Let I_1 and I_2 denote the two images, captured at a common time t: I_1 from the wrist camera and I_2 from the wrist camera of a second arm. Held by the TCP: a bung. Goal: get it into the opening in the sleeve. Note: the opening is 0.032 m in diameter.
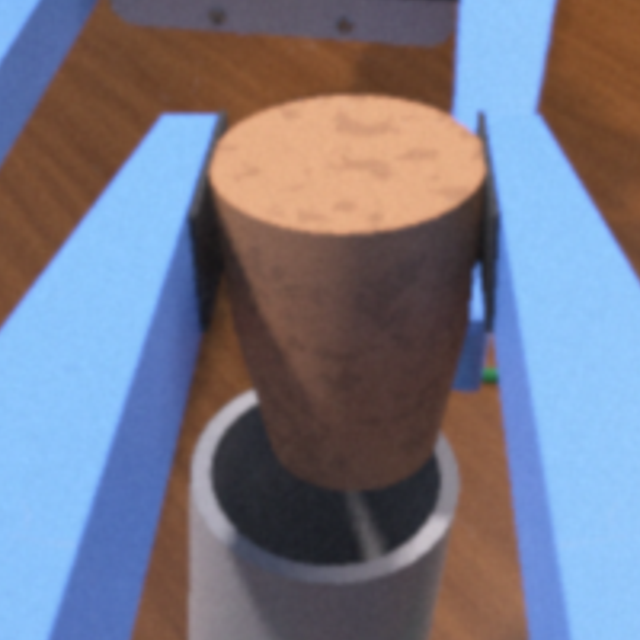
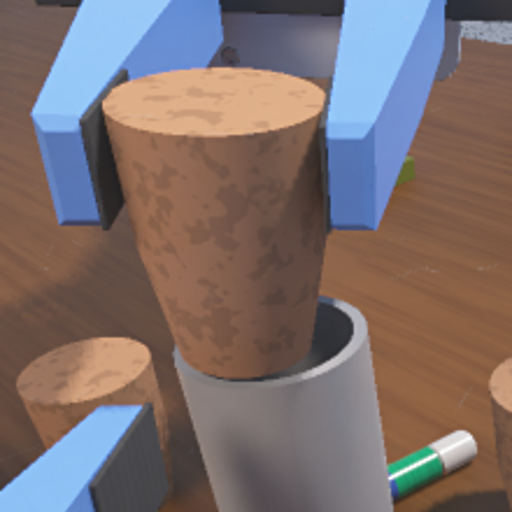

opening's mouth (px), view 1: (326,469)
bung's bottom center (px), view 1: (354,427)
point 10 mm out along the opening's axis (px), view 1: (332,416)
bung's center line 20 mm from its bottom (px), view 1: (352,314)
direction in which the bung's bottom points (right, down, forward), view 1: [0.00, 0.87, 0.49]
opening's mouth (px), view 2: (271,337)
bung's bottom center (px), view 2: (246,342)
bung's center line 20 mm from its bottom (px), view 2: (234,242)
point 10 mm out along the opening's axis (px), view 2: (261,290)
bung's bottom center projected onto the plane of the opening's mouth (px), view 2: (249,354)
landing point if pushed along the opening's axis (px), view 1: (353,439)
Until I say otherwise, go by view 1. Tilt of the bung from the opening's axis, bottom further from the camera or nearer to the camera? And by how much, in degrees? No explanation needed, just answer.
2° nearer
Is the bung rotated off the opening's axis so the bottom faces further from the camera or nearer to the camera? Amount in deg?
2° nearer
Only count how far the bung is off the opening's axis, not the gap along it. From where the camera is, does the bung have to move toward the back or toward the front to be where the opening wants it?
front
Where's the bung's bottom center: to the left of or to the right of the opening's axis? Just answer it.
right
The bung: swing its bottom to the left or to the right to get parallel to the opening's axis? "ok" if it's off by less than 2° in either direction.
left
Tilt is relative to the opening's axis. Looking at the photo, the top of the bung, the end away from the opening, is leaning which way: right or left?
left
